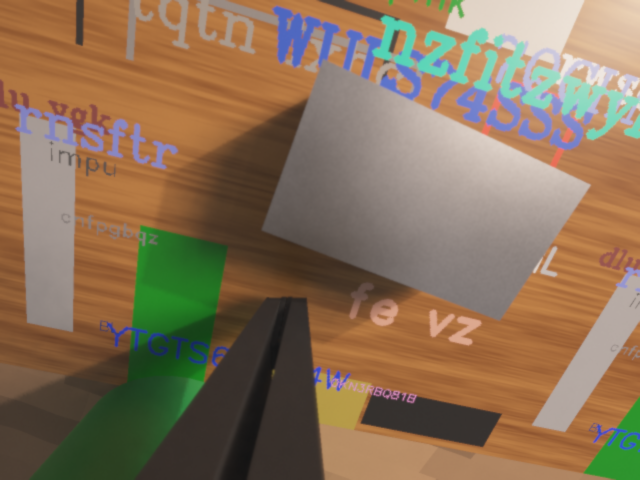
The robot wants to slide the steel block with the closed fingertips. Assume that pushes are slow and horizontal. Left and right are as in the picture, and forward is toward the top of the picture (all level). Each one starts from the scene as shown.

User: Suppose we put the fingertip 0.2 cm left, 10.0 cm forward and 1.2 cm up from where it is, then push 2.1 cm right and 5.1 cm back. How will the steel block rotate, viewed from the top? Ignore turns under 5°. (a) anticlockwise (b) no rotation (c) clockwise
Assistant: a

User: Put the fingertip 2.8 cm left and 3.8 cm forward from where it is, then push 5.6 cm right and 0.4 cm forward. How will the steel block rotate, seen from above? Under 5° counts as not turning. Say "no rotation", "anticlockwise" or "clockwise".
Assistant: no rotation

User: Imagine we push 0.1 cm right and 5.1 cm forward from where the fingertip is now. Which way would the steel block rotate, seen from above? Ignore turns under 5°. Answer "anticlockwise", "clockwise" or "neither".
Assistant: clockwise

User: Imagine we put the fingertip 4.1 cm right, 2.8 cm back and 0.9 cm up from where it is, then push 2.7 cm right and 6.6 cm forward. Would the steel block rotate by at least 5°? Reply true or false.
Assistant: true

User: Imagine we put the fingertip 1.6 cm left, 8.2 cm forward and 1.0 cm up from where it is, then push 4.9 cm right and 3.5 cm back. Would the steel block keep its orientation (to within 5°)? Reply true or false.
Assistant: true

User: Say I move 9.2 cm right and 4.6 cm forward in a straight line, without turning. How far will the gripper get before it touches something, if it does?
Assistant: About 2.8 cm

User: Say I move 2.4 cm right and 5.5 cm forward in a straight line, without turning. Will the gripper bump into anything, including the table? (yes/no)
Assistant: yes
